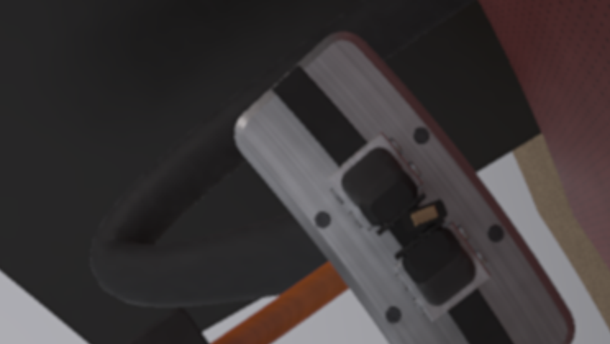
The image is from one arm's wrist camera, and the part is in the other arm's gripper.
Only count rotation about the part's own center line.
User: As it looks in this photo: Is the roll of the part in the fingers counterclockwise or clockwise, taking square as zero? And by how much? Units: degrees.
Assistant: 17 degrees clockwise
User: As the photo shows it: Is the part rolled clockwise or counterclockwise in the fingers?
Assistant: clockwise
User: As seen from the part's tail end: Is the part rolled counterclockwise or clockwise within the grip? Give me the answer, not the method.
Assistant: counterclockwise
